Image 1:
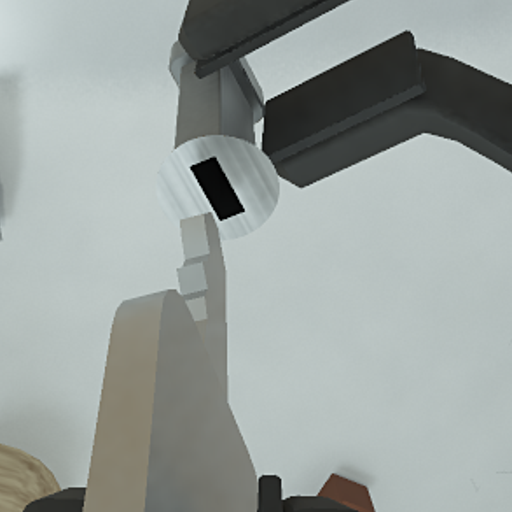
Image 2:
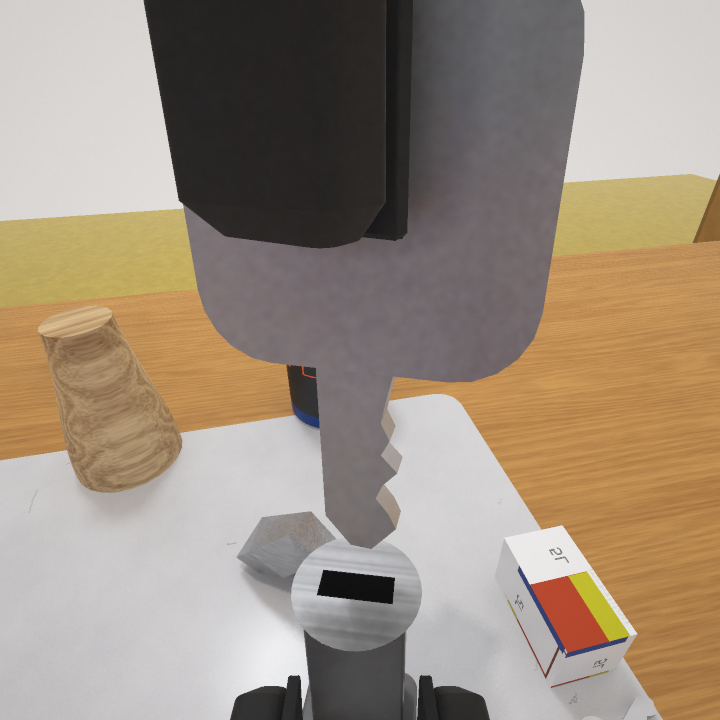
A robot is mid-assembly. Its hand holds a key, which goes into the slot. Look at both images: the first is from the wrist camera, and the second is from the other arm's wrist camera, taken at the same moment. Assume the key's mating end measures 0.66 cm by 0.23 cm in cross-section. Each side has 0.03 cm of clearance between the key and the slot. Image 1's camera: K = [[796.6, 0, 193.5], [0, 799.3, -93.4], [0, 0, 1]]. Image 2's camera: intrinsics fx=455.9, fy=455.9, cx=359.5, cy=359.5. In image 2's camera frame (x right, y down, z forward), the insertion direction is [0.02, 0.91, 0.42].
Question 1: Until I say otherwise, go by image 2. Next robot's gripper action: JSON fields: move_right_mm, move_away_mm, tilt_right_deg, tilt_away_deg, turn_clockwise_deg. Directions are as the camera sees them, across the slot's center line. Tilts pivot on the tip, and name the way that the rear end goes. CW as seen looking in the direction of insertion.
{"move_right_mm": -0.9, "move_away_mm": -1.1, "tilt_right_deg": 0, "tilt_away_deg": 0, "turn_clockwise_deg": -8}
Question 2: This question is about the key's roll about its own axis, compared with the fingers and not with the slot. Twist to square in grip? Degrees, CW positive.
+19°
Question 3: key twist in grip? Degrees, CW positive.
-19°
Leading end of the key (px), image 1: (203, 223)
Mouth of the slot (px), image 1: (217, 188)
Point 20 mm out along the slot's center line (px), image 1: (218, 351)
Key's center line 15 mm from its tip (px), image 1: (200, 353)
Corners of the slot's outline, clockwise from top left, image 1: (189, 166), (215, 155), (245, 211), (220, 221)
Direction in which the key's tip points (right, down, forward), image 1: [0.03, -0.30, 0.95]
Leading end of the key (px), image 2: (364, 537)
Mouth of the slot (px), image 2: (356, 586)
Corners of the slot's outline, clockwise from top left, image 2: (323, 570), (395, 577), (392, 604), (316, 595)
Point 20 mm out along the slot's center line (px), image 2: (351, 409)
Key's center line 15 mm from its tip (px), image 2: (361, 399)
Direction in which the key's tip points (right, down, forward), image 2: [0.02, 0.91, 0.42]
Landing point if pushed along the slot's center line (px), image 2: (365, 576)
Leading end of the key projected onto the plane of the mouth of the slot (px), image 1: (204, 188)
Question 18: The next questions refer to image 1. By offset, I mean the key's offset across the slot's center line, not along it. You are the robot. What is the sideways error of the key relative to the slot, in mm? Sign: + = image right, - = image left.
-1.4 mm
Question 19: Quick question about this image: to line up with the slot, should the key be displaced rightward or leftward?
It should be displaced rightward.
